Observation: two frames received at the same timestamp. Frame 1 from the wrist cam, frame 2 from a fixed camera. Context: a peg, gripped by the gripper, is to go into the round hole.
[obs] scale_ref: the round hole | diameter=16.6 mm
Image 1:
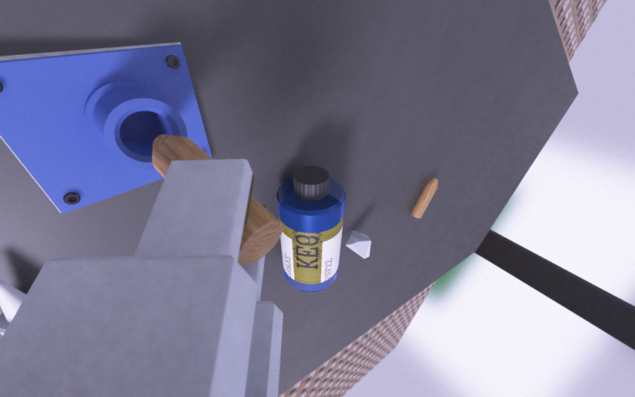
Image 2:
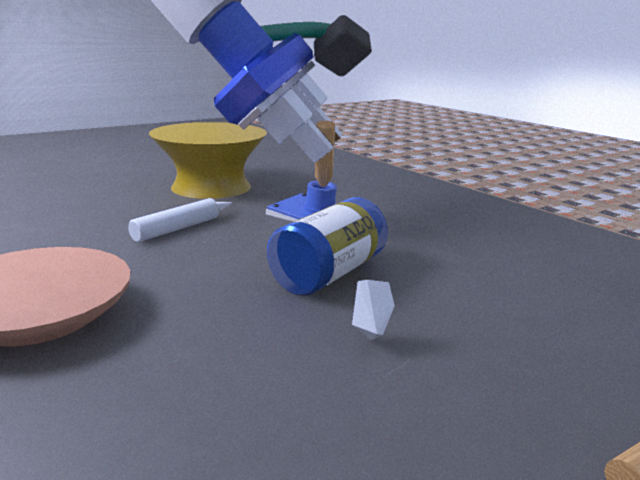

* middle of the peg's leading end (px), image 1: (163,143)
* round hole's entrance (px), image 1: (149,135)
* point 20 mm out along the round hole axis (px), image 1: (169,155)
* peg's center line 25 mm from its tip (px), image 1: (200,180)
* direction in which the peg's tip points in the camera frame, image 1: [-0.72, -0.58, 0.39]
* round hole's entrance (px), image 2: (322,185)
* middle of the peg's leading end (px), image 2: (323,184)
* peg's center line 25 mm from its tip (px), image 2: (324,159)
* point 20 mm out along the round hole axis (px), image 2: (324,163)
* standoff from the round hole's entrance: 2 mm
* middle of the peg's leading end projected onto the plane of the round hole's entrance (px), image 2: (323,187)
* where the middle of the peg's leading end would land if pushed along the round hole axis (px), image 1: (161,141)
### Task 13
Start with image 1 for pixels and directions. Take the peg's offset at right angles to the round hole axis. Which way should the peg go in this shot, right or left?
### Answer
It should go left.
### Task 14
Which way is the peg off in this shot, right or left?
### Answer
It's off to the right.
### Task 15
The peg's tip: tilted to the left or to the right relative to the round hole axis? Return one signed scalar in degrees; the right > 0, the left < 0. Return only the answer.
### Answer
-4
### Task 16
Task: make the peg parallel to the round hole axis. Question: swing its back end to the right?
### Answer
no
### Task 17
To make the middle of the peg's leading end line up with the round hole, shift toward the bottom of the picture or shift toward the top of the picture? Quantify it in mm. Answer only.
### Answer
3 mm up
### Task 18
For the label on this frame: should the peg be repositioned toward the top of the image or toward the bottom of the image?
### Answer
Top
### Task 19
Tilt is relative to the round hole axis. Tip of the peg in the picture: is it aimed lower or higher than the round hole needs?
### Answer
higher
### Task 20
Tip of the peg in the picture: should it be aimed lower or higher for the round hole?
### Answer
lower
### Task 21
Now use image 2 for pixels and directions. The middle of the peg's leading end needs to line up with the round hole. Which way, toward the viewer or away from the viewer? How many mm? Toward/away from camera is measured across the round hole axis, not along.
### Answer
4 mm away
